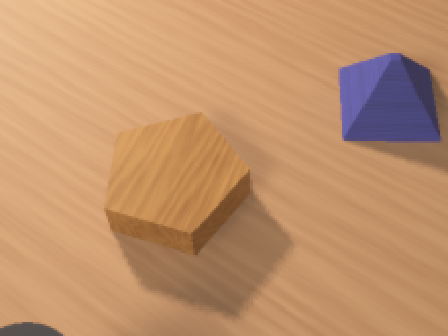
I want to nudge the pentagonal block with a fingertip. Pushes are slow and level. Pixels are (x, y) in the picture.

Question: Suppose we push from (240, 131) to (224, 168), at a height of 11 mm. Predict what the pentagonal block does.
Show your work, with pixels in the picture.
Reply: In the picture, it goes mostly down.
The center of mass is at (175, 180).
The push's line passes right of the center of mass.
Pushing down, right of the center of mass, turns it clockwise.
Answer: It slides, and turns clockwise by about 20° (seen from above).
